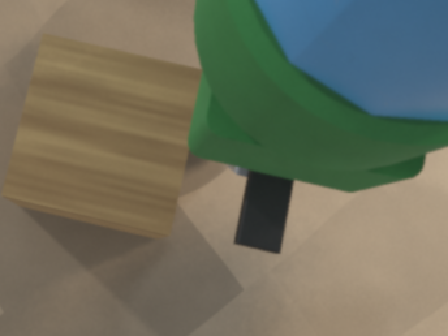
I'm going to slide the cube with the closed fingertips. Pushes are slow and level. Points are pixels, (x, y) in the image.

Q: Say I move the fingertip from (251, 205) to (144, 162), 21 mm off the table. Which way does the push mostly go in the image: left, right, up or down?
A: left

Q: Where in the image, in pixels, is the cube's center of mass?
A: (104, 144)

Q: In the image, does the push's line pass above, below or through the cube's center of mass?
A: Through it

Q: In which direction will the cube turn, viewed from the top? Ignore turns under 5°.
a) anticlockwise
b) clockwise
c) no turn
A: c
